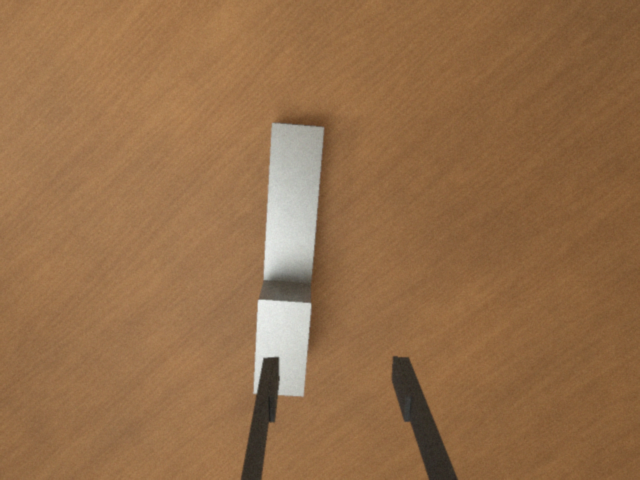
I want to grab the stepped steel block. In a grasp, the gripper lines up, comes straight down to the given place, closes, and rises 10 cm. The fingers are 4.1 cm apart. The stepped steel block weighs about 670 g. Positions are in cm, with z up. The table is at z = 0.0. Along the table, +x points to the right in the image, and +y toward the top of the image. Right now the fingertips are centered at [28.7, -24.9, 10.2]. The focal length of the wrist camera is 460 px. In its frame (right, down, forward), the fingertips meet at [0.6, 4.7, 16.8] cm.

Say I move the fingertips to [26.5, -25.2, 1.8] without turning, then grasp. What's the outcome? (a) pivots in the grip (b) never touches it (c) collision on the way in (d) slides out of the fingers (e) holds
e

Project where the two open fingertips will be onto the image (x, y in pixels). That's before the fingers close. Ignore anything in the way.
[249, 289] and [325, 289]

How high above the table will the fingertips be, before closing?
1.8 cm

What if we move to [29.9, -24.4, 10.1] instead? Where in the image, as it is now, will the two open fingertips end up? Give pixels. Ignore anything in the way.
[313, 354] and [424, 354]

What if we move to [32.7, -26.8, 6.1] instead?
[373, 356] and [461, 355]

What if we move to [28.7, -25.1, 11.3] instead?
[277, 391] and [397, 391]

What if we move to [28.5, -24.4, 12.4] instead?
[267, 394] and [397, 393]
